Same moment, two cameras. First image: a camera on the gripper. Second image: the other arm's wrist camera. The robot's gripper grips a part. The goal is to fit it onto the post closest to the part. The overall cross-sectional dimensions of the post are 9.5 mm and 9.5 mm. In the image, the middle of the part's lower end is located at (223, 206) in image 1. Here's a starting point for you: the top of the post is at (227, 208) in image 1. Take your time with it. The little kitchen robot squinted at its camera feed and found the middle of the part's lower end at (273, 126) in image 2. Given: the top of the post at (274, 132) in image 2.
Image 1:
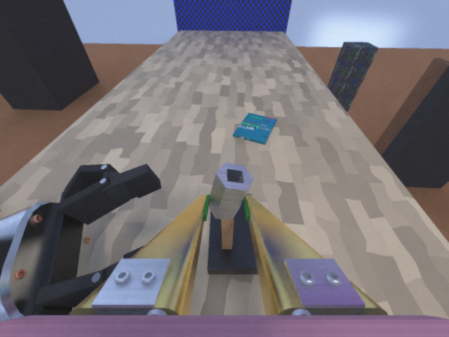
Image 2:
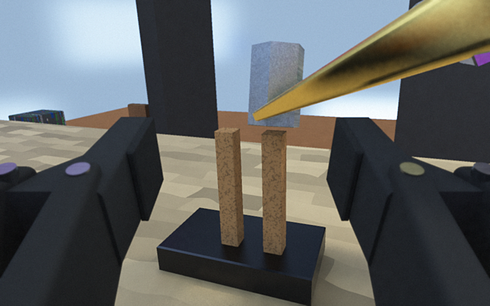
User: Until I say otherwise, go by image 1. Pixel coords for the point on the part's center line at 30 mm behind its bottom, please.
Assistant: (233, 179)

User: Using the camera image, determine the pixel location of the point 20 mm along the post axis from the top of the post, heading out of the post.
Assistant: (227, 191)

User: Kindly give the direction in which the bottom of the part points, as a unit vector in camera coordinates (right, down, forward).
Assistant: [-0.21, 0.70, 0.69]

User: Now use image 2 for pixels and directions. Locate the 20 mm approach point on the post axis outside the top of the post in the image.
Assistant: (273, 87)

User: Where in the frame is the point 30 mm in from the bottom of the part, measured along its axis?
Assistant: (278, 56)

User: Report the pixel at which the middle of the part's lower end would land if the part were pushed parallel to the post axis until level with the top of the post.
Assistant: (273, 134)

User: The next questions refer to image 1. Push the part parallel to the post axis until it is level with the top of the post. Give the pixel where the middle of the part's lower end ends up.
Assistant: (223, 209)

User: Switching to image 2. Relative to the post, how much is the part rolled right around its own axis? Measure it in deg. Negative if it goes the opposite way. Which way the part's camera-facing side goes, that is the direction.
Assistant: 0

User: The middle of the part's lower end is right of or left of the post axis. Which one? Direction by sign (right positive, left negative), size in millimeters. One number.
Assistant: -0.1

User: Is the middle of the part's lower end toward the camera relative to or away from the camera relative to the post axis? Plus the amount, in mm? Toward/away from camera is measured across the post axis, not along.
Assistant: Toward, 3.1 mm

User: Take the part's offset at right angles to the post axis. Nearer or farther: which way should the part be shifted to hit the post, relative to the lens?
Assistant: Farther

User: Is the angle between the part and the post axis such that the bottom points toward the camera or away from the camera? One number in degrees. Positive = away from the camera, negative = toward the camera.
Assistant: -12

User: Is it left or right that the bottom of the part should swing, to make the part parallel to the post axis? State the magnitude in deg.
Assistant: Right, 4°

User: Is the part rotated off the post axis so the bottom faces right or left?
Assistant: Left

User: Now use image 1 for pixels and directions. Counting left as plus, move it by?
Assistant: -3.0 mm

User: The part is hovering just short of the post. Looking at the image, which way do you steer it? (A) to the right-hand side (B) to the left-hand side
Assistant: A

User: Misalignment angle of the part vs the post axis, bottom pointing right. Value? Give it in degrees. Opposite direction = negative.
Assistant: -12

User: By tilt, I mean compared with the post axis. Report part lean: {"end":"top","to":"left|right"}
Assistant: {"end":"top","to":"right"}
